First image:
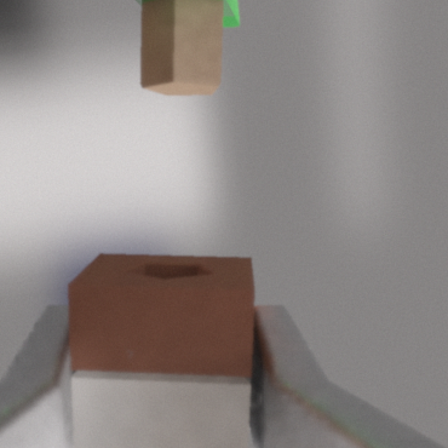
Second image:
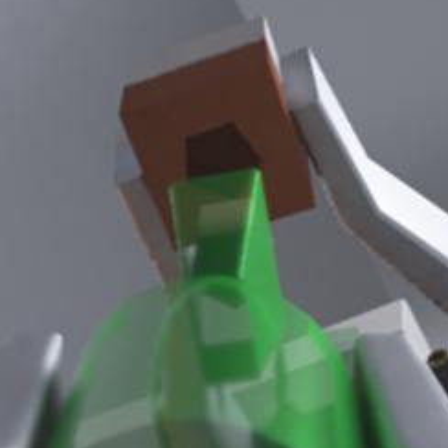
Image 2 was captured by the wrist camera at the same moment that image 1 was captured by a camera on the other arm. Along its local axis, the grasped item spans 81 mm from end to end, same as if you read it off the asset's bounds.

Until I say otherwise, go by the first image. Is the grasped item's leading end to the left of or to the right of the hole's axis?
Right
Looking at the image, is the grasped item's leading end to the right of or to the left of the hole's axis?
Right
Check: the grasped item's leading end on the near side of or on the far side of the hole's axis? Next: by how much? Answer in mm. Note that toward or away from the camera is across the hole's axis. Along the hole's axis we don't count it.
0.3 mm to the near side
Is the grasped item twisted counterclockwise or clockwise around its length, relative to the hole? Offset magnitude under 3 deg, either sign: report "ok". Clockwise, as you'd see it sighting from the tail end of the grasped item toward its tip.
Clockwise
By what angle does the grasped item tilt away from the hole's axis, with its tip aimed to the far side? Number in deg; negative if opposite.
-8
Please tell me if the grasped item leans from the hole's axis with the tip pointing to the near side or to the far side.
Near side
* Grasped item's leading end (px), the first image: [182, 89]
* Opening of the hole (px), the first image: [168, 269]
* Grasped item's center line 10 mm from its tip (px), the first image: [184, 9]
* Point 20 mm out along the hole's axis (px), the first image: [170, 121]
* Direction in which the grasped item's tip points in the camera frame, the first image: [-0.02, 0.99, 0.15]
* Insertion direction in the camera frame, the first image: [-0.01, 0.96, 0.28]
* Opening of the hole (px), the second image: [219, 162]
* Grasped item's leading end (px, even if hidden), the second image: [231, 232]
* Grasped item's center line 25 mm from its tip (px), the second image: [225, 305]
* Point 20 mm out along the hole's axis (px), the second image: [220, 221]
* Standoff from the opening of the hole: 24.0 mm
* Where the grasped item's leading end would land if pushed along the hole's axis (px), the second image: [229, 160]
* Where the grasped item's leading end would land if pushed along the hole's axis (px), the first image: [179, 270]
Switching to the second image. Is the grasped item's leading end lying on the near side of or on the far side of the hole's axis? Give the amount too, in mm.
0.3 mm to the near side
